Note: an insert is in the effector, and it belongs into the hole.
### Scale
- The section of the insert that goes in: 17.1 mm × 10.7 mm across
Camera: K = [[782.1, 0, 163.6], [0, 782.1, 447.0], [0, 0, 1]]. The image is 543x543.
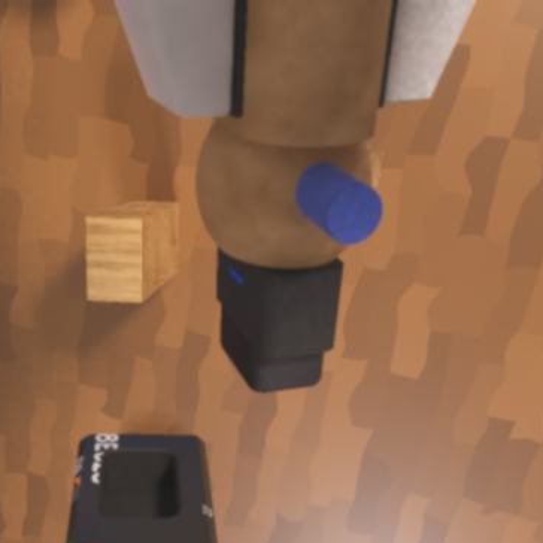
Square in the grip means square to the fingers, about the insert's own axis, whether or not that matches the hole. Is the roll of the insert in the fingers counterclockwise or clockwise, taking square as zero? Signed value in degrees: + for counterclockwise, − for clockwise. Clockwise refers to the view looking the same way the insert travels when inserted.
-2
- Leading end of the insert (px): (268, 363)
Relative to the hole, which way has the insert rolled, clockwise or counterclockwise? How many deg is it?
12° counterclockwise
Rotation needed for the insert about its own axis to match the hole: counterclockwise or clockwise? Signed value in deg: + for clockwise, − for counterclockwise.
12
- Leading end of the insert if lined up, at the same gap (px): (139, 386)
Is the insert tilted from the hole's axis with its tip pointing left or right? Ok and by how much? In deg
1° right
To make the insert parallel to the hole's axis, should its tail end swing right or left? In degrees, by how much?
1° right
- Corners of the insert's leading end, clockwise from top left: (218, 343), (280, 335), (322, 385), (253, 394)
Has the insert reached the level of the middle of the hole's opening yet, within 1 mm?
No
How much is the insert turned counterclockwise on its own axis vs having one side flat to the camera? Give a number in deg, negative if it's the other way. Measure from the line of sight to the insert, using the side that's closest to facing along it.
22
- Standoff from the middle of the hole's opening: 15.7 mm
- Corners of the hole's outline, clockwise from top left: (103, 449), (175, 449), (179, 516), (98, 516)
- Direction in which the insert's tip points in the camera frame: [0.01, 0.83, 0.56]
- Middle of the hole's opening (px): (139, 480)
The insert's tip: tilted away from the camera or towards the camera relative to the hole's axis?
Away
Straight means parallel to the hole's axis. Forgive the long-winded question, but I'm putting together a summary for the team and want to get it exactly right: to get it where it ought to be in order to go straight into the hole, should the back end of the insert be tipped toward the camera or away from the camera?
Away
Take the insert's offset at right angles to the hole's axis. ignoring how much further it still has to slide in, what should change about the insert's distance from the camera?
make it closer
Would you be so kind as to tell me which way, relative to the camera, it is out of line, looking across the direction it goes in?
Away from the camera
